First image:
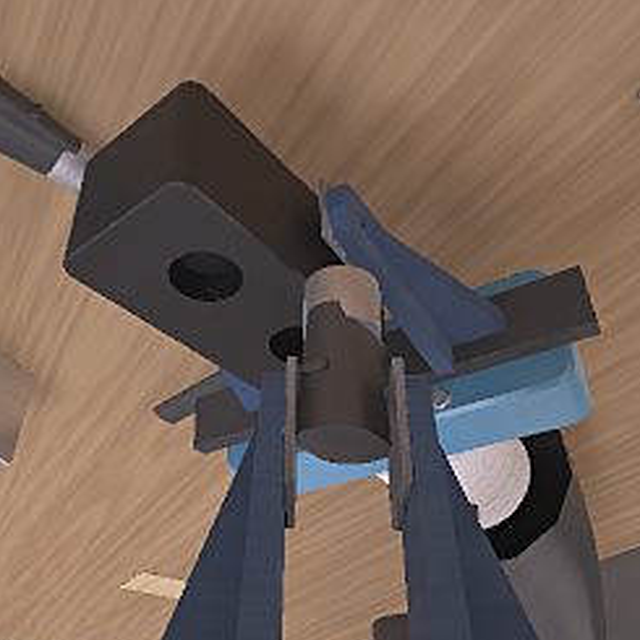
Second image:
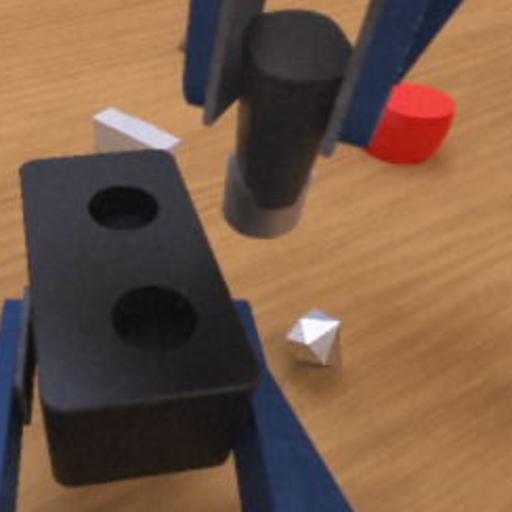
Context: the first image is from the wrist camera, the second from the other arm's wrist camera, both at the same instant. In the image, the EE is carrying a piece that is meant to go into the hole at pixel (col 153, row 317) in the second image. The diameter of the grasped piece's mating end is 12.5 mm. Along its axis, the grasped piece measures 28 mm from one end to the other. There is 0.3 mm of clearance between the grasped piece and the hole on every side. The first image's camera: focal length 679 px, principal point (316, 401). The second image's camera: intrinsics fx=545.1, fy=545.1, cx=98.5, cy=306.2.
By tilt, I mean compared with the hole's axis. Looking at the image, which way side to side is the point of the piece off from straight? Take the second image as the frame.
Right
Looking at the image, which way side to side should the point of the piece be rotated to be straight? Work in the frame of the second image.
Left
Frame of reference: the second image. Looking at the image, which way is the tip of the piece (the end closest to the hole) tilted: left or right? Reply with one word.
right
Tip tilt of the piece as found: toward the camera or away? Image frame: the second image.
As found, the tip is tilted 6° away from the camera.
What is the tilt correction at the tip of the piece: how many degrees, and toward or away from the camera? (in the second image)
6° toward the camera
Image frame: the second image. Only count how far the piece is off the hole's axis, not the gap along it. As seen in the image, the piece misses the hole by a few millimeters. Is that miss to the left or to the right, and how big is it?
To the right, 13 mm
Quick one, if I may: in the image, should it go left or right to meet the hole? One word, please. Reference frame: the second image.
left
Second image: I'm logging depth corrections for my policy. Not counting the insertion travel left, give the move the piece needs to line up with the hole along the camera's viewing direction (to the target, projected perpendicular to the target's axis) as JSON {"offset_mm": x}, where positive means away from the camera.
{"offset_mm": -22}
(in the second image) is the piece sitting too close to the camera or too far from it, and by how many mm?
too far from the camera, 22 mm
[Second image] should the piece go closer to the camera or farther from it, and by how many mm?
closer to the camera, 22 mm
